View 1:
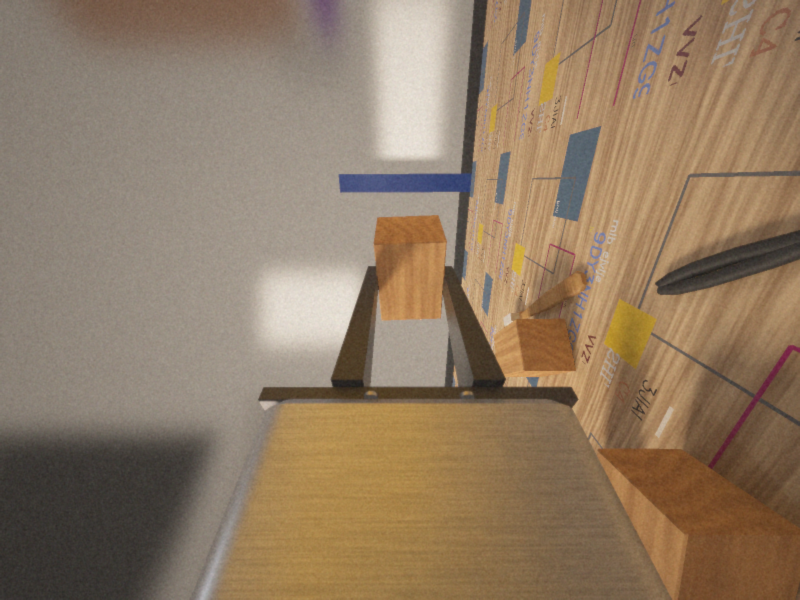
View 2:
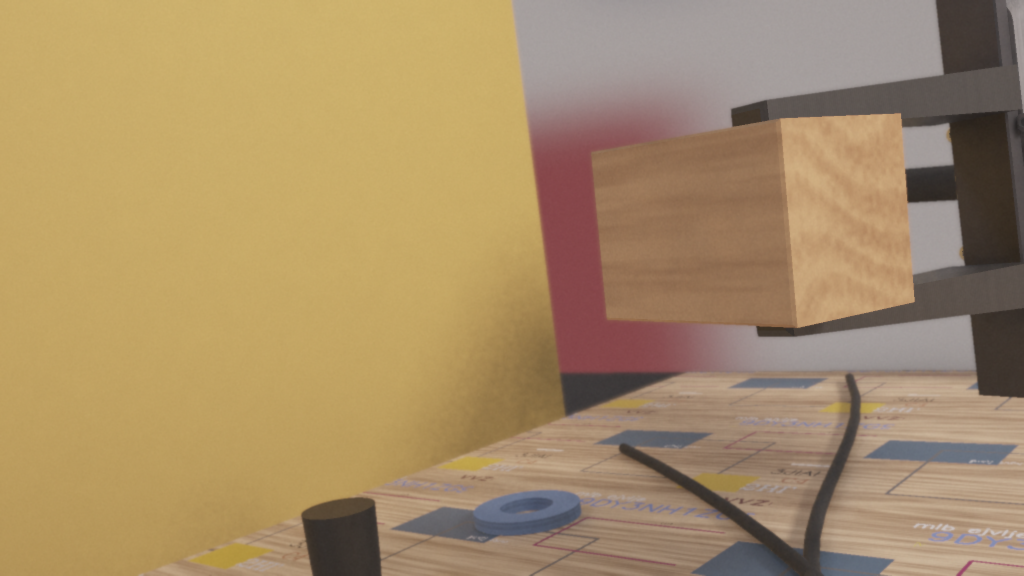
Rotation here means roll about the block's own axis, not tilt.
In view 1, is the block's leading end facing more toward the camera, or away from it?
away

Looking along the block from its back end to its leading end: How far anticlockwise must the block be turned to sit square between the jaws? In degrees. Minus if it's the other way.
-2.2

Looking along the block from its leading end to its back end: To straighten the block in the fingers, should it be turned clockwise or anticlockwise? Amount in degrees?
2.2° anticlockwise

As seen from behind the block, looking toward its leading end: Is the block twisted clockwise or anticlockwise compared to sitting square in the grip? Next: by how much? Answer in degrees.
2.2° anticlockwise
